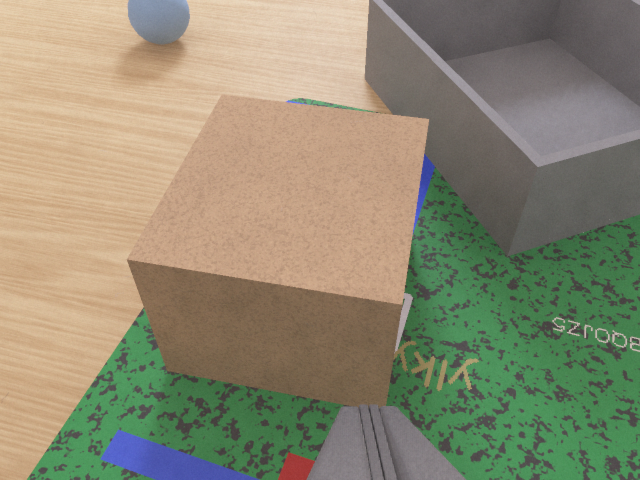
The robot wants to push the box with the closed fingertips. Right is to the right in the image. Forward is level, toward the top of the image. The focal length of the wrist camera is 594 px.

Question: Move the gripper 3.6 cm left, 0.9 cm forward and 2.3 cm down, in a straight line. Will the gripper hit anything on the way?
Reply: No.

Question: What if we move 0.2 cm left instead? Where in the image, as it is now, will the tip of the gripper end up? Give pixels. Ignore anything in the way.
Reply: (358, 432)

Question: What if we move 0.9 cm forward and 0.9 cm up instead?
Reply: (368, 373)

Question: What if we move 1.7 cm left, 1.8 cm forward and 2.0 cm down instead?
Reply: (294, 400)

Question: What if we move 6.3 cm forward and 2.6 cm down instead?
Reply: (352, 280)
